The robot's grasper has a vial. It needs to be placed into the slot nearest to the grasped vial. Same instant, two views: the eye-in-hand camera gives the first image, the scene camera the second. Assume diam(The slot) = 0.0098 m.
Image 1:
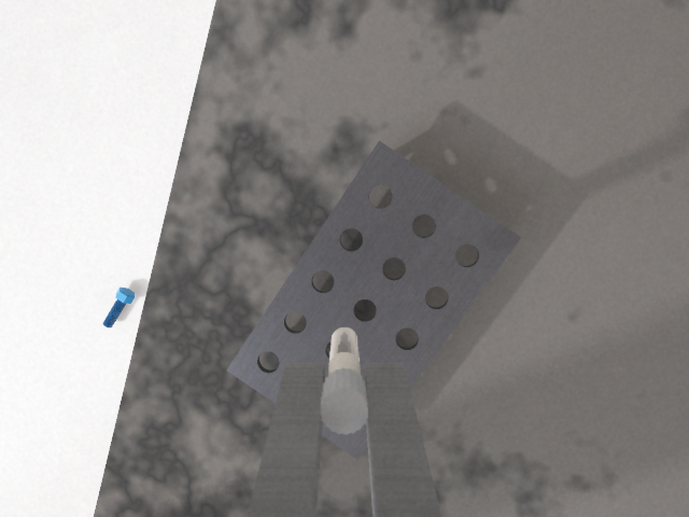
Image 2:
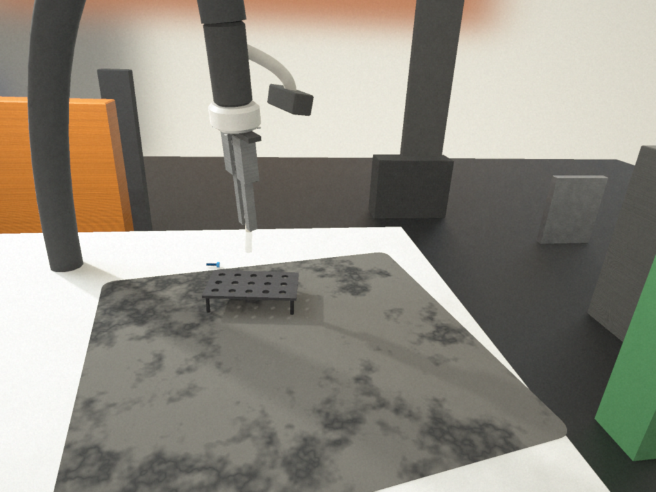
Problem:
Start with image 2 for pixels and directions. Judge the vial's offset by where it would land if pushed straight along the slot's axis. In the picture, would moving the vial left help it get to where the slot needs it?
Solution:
No

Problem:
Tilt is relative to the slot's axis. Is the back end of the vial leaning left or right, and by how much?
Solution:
Right, 2°

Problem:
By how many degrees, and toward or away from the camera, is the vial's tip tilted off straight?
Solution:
4 degrees, away from the camera.

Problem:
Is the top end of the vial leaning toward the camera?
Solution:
Yes

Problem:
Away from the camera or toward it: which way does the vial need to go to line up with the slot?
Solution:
toward
